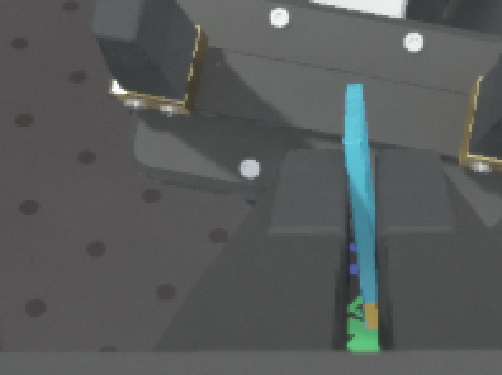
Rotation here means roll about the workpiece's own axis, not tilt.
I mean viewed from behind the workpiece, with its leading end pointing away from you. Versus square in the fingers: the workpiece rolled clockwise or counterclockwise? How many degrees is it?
Counterclockwise, 6°
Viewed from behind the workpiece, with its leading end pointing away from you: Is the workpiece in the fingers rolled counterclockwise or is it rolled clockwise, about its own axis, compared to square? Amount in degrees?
Counterclockwise, 6°
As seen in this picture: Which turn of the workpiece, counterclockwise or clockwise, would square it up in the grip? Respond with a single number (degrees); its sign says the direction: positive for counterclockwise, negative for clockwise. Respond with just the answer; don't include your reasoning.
-6
